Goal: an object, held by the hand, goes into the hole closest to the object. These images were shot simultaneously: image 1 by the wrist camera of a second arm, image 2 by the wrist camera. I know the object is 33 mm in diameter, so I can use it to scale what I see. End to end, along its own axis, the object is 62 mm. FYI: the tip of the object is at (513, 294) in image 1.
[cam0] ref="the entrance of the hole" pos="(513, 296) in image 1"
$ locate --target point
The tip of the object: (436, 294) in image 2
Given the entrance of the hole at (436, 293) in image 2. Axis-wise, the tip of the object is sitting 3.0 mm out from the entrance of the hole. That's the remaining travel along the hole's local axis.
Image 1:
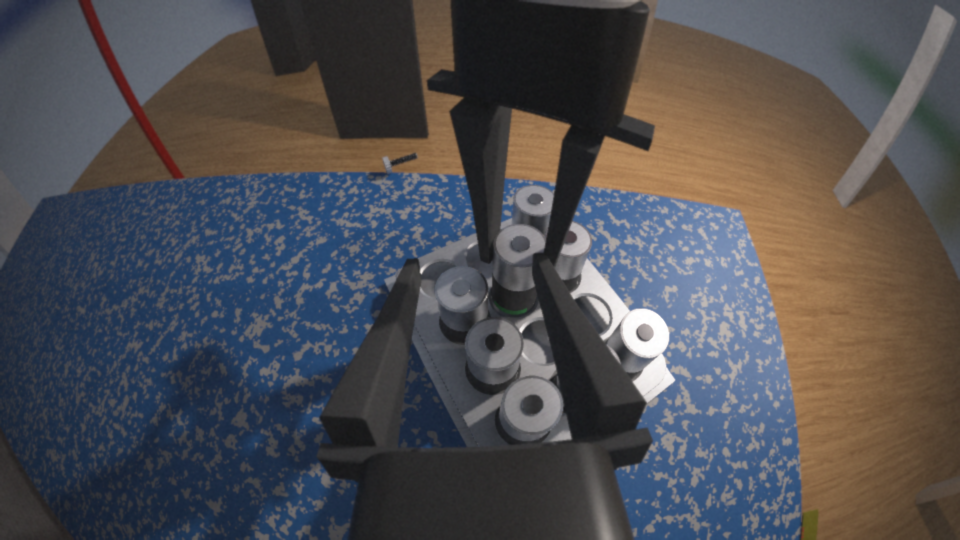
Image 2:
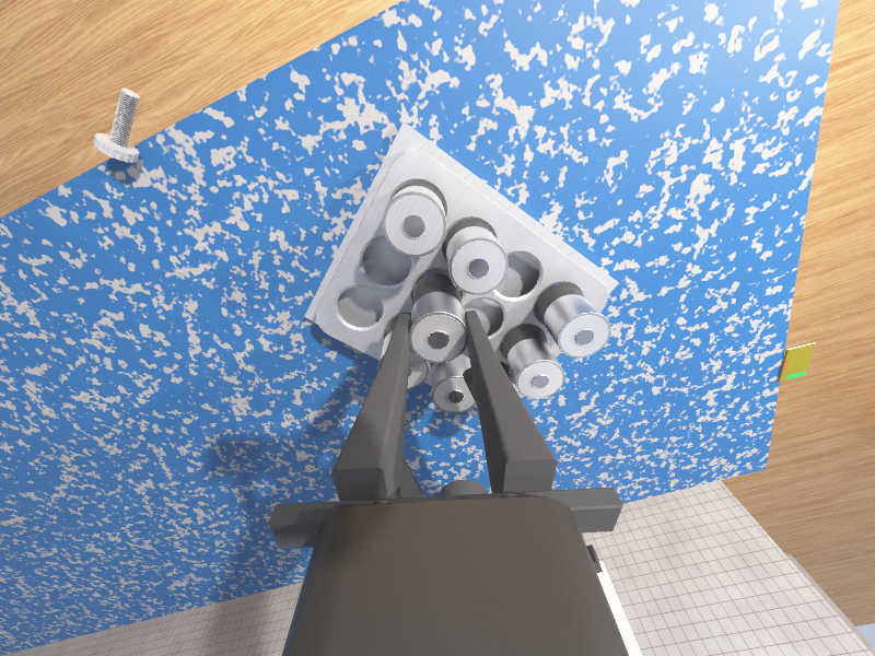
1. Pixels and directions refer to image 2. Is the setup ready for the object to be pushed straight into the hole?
Yes. It's lined up and straight, so push it straight in.
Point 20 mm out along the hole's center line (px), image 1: (515, 282)
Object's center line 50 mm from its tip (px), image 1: (519, 254)
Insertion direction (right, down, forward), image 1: [0.01, 0.55, 0.83]
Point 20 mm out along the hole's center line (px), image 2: (437, 304)
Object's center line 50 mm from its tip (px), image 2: (438, 329)
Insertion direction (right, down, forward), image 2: [-0.03, -0.48, 0.88]
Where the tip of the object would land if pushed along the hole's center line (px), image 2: (436, 293)
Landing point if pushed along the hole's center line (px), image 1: (513, 296)
